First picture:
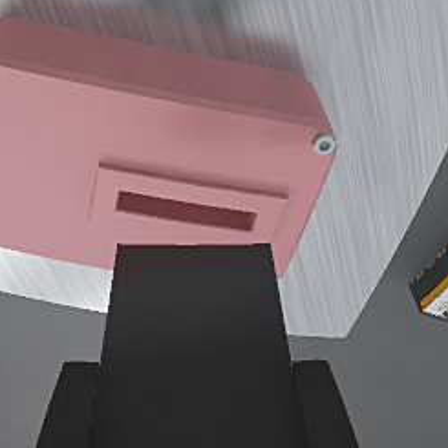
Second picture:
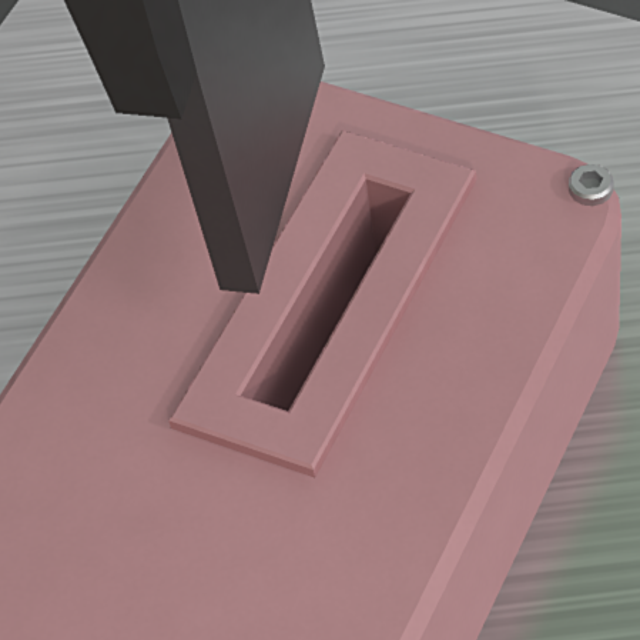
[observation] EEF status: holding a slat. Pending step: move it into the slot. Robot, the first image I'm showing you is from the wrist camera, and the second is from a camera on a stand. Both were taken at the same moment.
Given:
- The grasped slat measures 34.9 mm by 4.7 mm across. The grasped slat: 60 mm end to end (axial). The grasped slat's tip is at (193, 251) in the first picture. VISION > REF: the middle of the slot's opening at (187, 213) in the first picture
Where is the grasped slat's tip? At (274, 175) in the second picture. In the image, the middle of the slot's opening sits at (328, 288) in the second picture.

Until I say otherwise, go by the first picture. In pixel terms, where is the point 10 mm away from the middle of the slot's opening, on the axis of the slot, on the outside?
(187, 238)

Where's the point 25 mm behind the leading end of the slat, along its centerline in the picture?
(195, 332)

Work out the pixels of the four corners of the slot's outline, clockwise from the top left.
(119, 191), (258, 214), (251, 231), (115, 210)

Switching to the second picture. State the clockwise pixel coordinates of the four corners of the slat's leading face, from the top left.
(288, 64), (325, 67), (259, 295), (220, 291)

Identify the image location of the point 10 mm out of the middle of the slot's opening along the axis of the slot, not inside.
(319, 239)

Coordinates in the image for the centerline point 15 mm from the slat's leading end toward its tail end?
(253, 90)

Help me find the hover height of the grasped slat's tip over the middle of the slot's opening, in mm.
20

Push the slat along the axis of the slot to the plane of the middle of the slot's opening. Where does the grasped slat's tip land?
(293, 276)

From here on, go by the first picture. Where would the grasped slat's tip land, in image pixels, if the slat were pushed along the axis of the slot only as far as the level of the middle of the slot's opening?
(192, 198)

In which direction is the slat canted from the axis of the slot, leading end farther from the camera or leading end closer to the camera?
Farther

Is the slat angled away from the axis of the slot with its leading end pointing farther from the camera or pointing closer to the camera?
Farther

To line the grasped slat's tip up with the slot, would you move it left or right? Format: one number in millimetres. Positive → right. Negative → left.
-1

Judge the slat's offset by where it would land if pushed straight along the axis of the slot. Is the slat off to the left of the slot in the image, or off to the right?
It's off to the right.

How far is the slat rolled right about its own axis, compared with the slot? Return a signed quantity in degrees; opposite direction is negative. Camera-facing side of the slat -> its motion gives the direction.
-12.8

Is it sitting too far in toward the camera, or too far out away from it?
Too far in toward the camera

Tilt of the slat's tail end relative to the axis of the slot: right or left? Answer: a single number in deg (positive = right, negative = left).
-0.7

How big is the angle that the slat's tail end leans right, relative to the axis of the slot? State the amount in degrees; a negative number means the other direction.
-0.7
